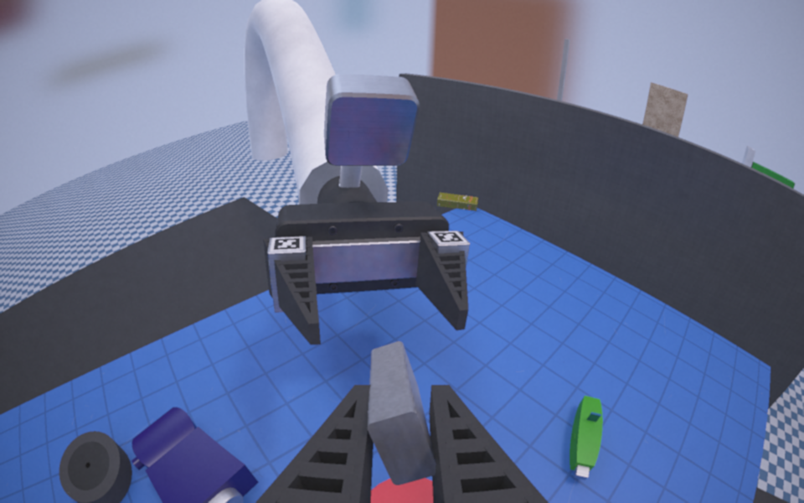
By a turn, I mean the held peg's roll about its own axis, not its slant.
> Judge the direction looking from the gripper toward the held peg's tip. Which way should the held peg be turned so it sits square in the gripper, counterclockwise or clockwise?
Clockwise

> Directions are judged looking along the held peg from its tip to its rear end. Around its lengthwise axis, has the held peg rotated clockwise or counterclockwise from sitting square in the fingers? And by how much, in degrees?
Clockwise, 18 deg

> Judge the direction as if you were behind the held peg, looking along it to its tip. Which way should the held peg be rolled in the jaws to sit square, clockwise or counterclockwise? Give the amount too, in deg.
Clockwise, 18 deg

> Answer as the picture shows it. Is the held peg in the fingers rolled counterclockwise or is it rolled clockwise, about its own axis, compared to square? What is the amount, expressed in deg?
Counterclockwise, 18 deg
